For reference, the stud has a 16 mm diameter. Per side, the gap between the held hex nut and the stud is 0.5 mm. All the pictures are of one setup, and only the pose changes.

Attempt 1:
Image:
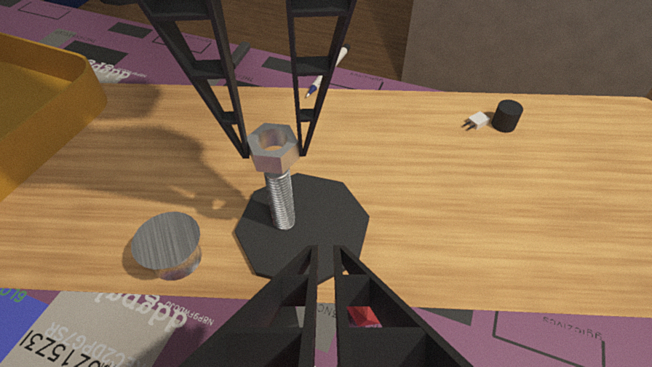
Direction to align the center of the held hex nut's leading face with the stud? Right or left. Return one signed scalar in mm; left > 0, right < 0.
0.0

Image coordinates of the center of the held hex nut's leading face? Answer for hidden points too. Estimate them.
[274, 156]

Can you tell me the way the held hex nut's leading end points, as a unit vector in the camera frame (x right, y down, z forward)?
[0.01, 0.64, 0.77]

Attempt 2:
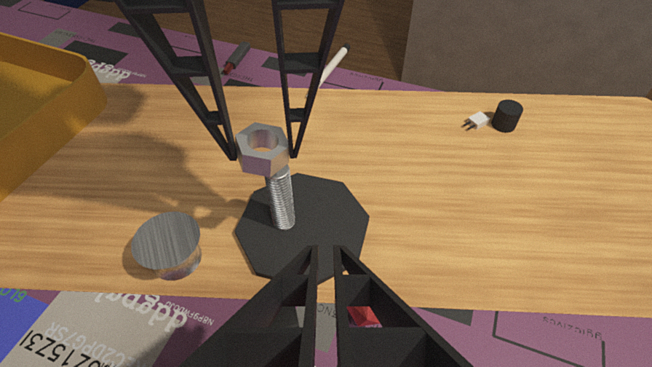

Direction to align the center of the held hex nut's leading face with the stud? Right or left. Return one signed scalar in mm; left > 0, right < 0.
-7.0

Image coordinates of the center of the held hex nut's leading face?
[262, 158]

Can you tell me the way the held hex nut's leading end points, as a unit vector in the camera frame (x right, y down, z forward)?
[-0.13, 0.65, 0.75]

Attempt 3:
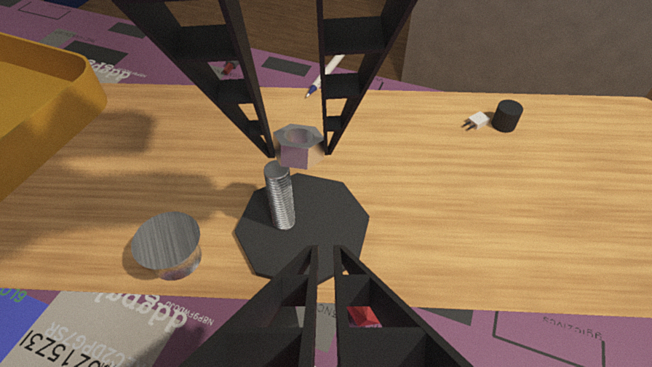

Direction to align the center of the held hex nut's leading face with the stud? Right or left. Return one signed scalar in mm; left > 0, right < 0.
13.5

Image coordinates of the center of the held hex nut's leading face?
[298, 156]

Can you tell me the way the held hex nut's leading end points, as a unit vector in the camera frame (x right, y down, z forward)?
[-0.07, 0.81, 0.58]

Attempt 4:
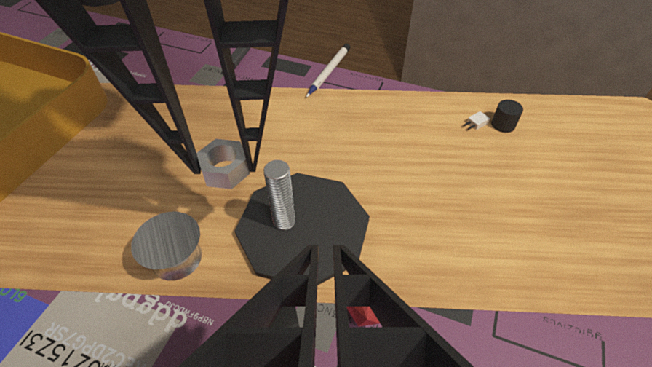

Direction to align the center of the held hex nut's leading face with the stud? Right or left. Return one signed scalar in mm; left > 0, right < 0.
-29.3

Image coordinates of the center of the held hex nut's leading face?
[225, 171]

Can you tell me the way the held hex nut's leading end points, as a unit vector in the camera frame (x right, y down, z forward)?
[-0.01, 0.64, 0.77]

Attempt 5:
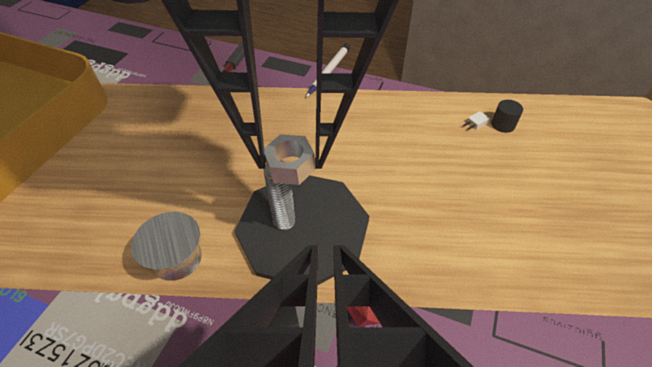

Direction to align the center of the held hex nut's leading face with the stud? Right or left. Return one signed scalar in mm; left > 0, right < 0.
8.7

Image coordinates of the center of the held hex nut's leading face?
[291, 167]

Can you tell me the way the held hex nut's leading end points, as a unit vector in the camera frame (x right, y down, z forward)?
[0.05, 0.63, 0.77]

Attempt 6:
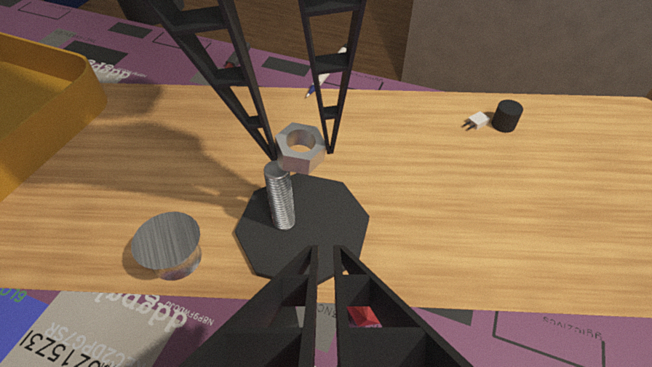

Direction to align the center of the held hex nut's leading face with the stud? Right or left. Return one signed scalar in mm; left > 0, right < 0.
14.3

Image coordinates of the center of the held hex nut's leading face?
[299, 155]

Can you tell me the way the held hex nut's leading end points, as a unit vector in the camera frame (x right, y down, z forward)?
[-0.11, 0.58, 0.80]

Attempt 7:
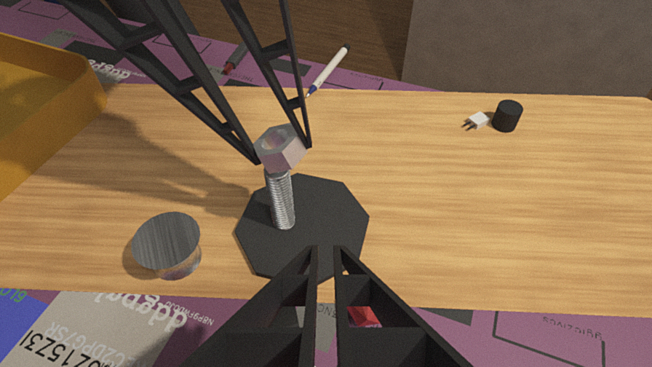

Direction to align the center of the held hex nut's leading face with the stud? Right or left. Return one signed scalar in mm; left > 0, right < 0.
6.2

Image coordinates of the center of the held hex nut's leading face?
[285, 156]

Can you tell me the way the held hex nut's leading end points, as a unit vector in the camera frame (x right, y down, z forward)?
[0.36, 0.68, 0.64]

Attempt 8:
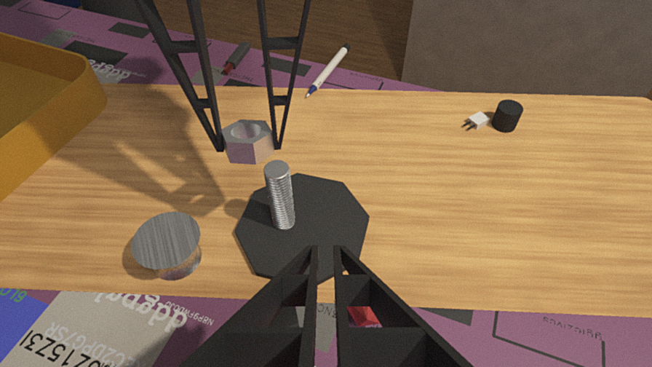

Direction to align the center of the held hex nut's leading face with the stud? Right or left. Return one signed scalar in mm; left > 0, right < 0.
-13.4

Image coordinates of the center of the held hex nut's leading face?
[249, 151]

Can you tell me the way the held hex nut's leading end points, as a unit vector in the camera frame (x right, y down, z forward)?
[0.02, 0.81, 0.59]
